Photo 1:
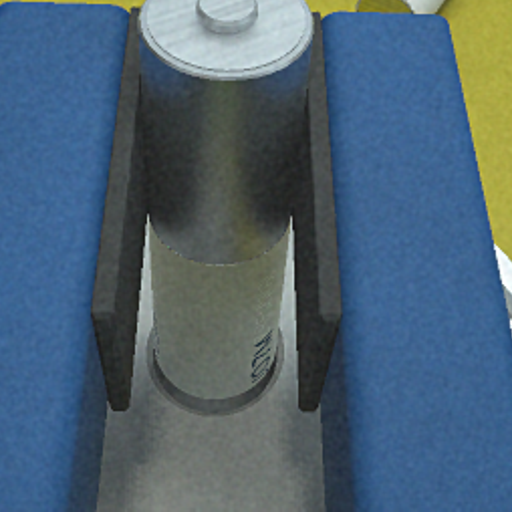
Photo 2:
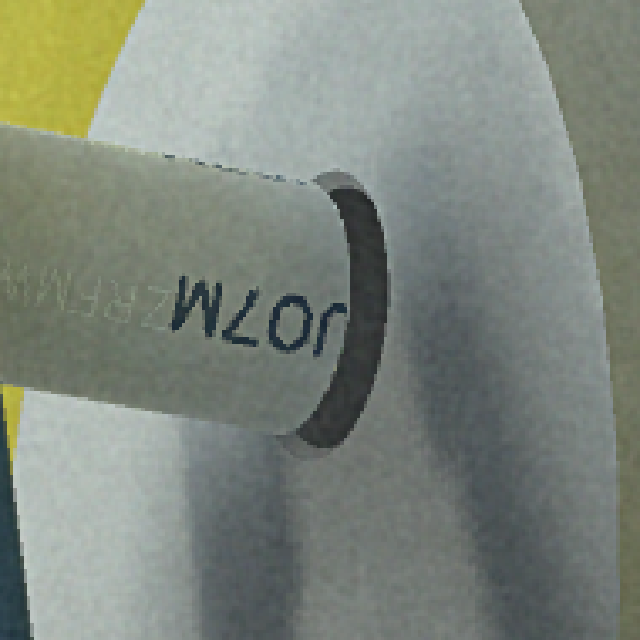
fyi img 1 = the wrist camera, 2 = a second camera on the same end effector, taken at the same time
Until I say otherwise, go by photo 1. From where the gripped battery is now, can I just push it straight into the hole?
Yes. It's lined up and straight, so push it straight in.
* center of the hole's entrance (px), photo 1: (215, 348)
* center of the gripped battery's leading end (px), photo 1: (215, 342)
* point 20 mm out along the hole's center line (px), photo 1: (218, 248)
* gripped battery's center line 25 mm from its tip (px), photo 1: (220, 209)
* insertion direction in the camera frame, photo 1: [-0.06, 0.75, 0.65]
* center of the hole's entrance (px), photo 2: (316, 312)
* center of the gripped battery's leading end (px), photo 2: (295, 307)
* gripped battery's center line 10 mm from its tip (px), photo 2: (126, 275)
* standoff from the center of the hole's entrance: 1.2 mm
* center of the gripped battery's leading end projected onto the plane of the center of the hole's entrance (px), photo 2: (316, 310)
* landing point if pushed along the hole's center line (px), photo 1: (215, 347)
